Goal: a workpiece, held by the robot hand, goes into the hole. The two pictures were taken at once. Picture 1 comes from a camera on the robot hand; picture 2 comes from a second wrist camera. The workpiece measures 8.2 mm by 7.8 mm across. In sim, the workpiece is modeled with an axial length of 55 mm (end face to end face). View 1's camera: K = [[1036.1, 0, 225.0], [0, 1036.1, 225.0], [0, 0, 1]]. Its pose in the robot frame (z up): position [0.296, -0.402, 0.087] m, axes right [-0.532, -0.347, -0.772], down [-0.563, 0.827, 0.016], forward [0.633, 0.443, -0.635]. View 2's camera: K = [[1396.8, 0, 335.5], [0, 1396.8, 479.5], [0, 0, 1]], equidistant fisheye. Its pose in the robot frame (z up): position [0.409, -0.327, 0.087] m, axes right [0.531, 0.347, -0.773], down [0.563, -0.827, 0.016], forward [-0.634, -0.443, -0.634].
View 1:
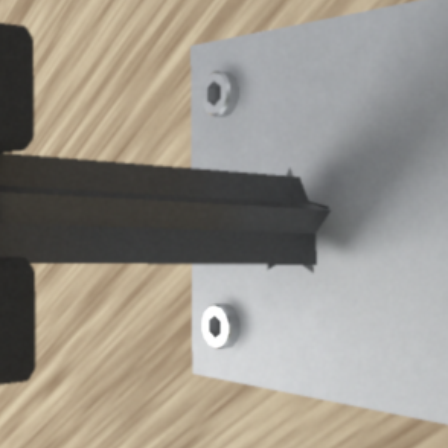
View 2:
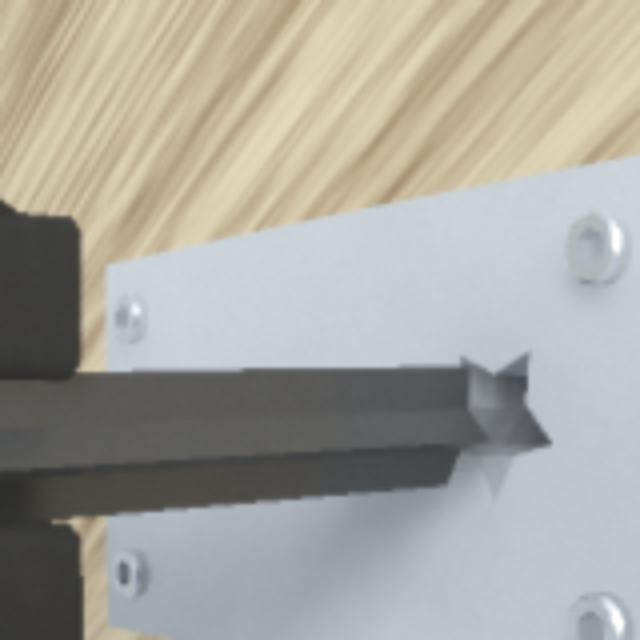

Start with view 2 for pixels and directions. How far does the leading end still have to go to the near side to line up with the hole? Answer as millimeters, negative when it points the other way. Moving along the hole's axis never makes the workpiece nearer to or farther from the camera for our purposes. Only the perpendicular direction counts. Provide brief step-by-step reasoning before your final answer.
View 2: leading end at (447, 420), hole at (494, 419)
View 1: leading end at (299, 224), hole at (289, 224)
Let g be the gap along the axis, d the offset away from view 2's camera, and s the offset downward in view 2
s ≈ 0.2 mm
In view 2 it looks 3.2 mm out along the axis: 0.7 g + 0.72 d = 3.2
In view 1 it looks -0.9 mm out along the axis: 0.73 g - 0.68 d - 0.04 s = -0.9
Solving: g = 1.5 mm, d = 3.0 mm
Answer: 3.0

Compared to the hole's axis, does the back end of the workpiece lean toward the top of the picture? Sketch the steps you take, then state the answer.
Leading end at (447, 420)
30 mm back along its center line: (40, 440)
If it were straight, that would be at (40, 415)
The difference has a component of 25.0 px toward the bottom of the picture
At about 18.71 px/mm, that's 25.0 / 18.71 = 1.3 mm
Its back end leans asin(1.3 / 30) = 2° that way, so its leading end points toward the top of the picture
Answer: no
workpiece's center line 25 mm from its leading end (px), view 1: (57, 215)
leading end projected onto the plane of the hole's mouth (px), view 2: (463, 421)
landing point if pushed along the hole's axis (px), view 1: (311, 224)
